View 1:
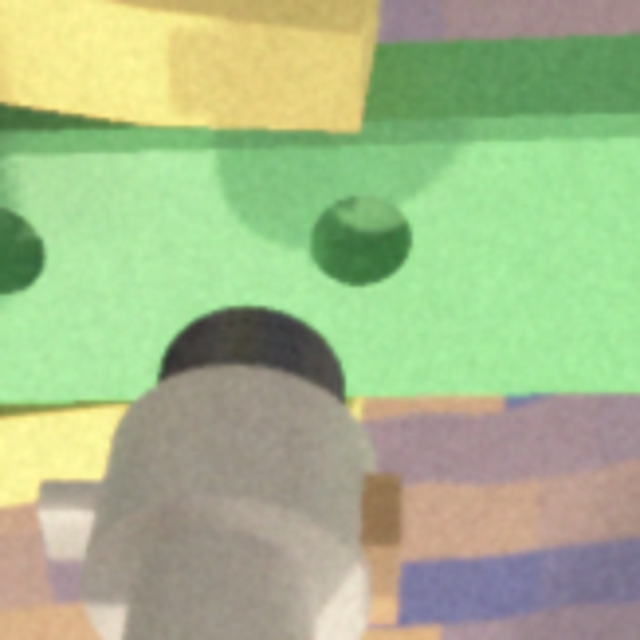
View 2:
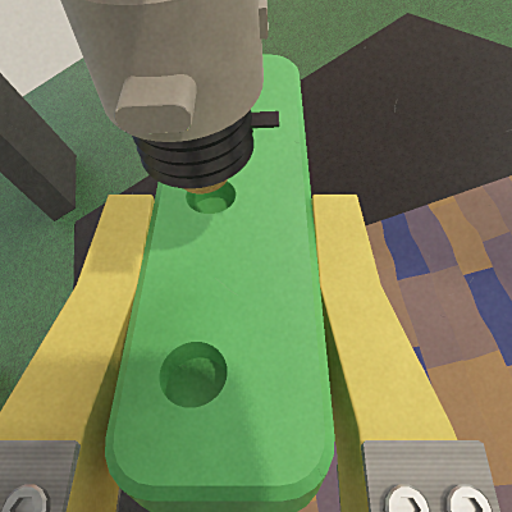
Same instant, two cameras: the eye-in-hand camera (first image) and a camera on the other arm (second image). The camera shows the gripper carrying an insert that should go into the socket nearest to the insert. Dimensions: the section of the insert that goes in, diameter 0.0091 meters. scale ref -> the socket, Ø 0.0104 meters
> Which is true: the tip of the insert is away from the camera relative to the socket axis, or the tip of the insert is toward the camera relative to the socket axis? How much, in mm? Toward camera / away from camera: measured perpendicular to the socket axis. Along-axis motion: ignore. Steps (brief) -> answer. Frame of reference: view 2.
View 2: tip at [203, 174], socket at [210, 195]
View 1: tip at [256, 348], socket at [360, 242]
Let g be the gap along the axis, d the offset away from view 2's camera, and s the offset to the right in view 2
s ≈ -0.9 mm
In view 2 it looks 3.6 mm out along the axis: 0.7 g + 0.72 d = 3.6
In view 1 it looks -10.2 mm across the axis (right is positive): 0.99 d + 0.13 s = -10.2
Solving: g = 15.6 mm, d = -10.2 mm
So: Toward, 10.2 mm
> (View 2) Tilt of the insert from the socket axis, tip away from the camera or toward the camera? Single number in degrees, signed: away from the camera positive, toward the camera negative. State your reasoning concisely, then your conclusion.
If it were straight, the insert would be seen about 47° from end-on
It's seen about 45° from end-on
Its rear end leans 47 - 45 = 2° toward the camera, so its tip points away from the camera
So: +2
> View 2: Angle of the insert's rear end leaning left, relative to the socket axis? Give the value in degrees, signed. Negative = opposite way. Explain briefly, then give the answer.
Tip at [203, 174]
20 mm back along its center line: [180, 67]
If it were straight, that would be at [188, 63]
The difference has a component of 8.7 px left
At about 7.67 px/mm, that's 8.7 / 7.67 = 1.1 mm
Its rear end leans asin(1.1 / 20) = 3° that way, so its tip points right
So: +3
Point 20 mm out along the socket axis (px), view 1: [363, 369]
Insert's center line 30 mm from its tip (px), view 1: [229, 564]
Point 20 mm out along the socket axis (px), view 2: [201, 114]
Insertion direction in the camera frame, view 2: [0.00, 0.64, 0.77]
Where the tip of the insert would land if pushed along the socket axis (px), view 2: [211, 233]
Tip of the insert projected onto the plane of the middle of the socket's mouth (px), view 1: [261, 251]
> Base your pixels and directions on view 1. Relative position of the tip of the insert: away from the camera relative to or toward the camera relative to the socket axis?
Away
